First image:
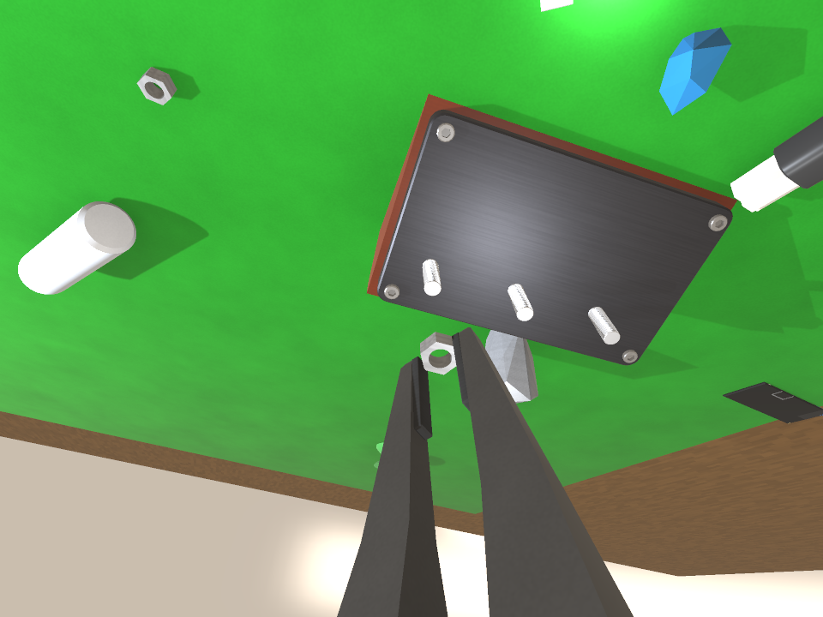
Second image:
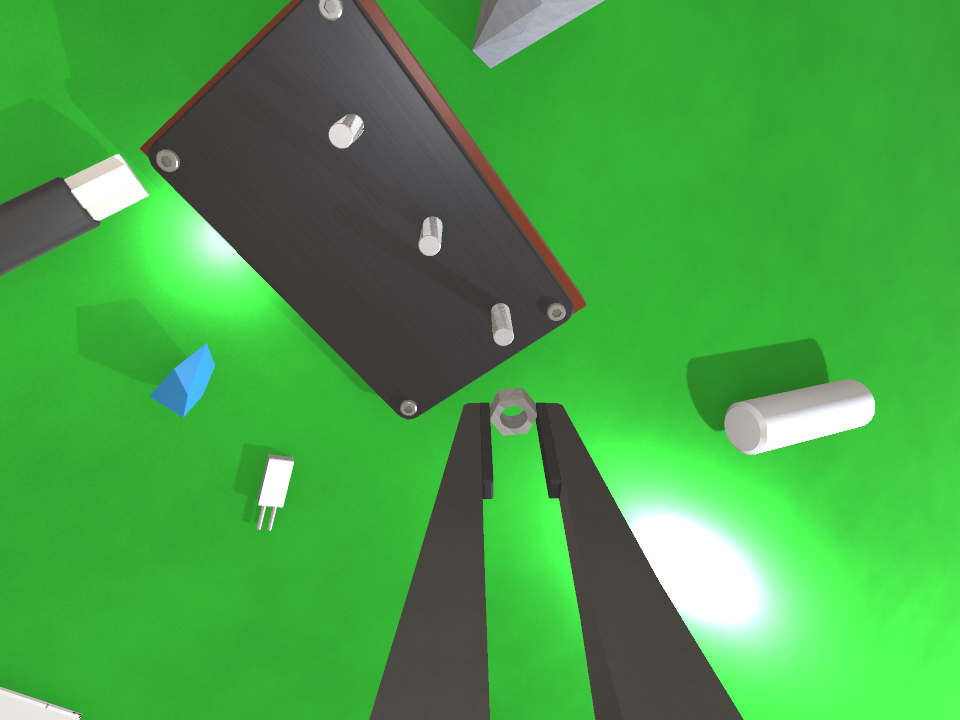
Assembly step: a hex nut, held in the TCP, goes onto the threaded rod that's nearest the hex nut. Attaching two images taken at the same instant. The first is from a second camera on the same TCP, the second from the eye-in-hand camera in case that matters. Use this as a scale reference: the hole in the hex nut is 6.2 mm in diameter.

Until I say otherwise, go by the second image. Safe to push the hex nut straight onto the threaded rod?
Yes. It's lined up and straight, so push it straight on.
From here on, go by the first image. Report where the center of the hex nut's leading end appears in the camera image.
(439, 347)
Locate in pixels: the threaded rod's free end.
(432, 288)
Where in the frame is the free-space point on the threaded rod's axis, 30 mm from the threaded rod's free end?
(438, 338)
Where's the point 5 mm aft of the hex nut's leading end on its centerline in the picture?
(440, 358)
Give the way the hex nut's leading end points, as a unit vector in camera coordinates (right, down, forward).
[-0.01, -0.51, 0.86]
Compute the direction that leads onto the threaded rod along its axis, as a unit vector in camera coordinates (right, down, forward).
[-0.01, -0.50, 0.86]
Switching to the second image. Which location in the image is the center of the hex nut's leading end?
(511, 405)
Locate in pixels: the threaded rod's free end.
(503, 337)
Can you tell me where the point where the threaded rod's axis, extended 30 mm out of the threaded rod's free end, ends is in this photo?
(510, 394)
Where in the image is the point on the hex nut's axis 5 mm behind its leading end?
(513, 417)
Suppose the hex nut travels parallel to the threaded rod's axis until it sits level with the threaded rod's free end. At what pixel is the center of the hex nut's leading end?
(503, 337)
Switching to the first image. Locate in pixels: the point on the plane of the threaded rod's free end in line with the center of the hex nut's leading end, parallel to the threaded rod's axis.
(432, 288)
